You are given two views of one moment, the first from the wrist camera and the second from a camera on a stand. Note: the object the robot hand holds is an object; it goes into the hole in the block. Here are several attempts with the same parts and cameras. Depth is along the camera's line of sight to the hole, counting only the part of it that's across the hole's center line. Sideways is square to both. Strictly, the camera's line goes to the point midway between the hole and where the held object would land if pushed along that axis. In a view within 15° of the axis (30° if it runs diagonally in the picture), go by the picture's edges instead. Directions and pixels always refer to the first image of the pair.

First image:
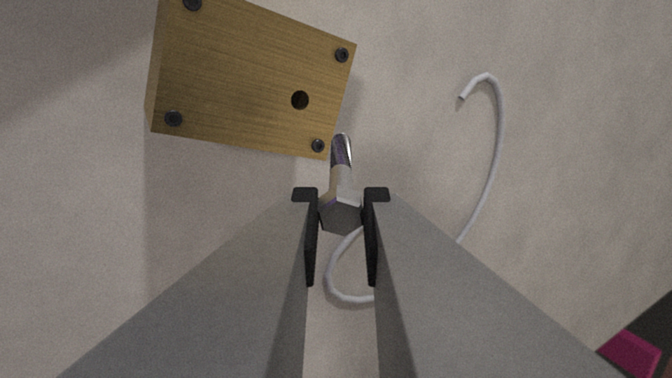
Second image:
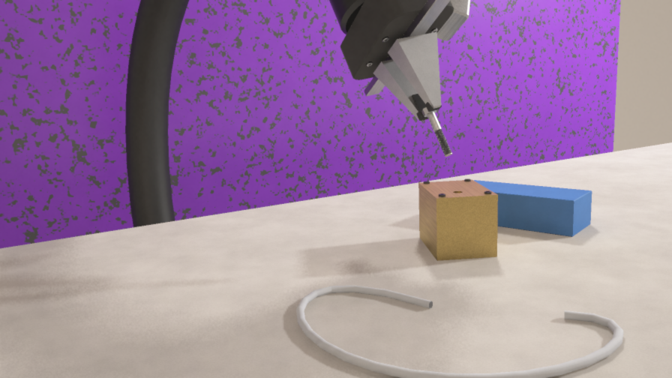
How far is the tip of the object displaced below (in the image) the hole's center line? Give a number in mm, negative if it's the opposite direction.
6.9

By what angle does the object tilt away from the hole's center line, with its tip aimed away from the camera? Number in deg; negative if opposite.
23

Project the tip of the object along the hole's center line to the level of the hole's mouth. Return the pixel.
[303, 122]

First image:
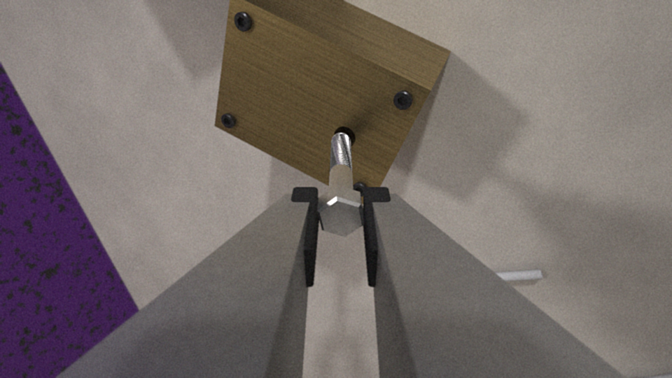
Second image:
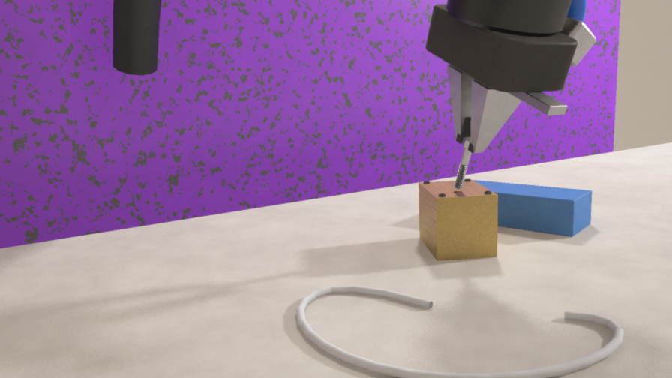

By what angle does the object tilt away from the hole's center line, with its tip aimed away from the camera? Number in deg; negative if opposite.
14

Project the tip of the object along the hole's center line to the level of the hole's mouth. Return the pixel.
[344, 136]

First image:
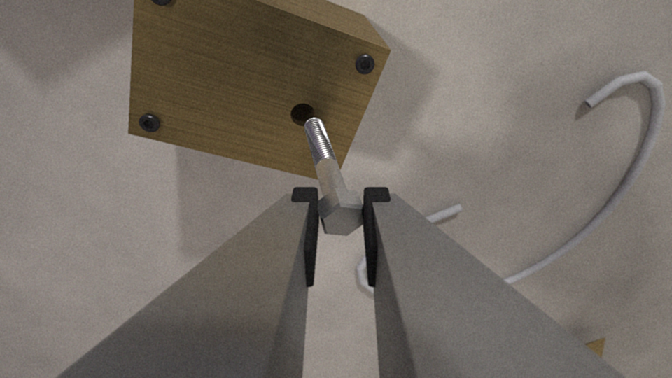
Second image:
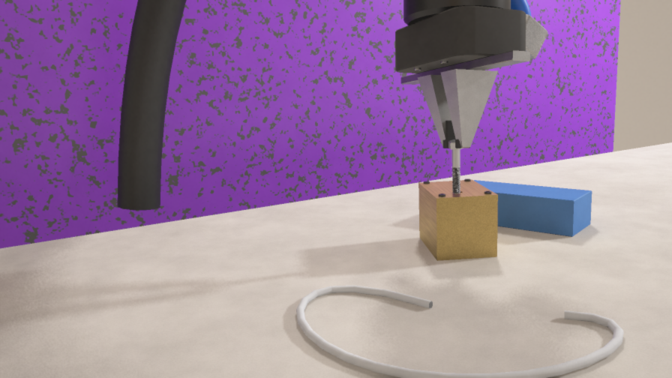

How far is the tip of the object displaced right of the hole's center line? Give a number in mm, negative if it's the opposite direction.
2.9

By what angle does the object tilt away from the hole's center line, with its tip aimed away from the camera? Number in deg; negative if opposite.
-5

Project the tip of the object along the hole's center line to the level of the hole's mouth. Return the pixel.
[313, 125]

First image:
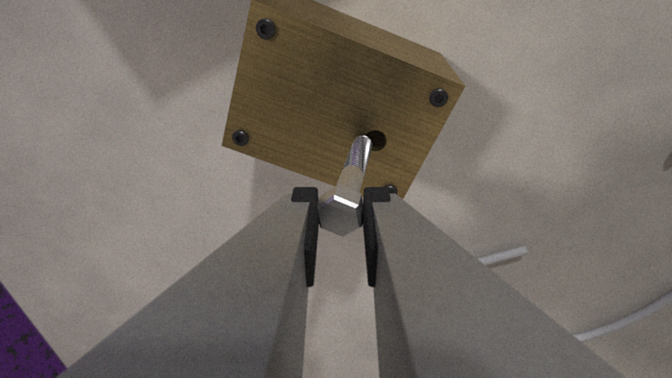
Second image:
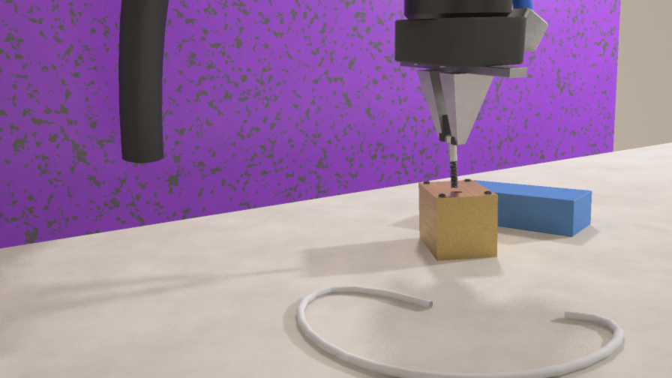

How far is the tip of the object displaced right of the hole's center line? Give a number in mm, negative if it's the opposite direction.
-3.7

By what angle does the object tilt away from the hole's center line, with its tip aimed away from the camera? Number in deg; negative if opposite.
1

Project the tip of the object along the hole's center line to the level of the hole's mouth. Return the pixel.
[363, 140]
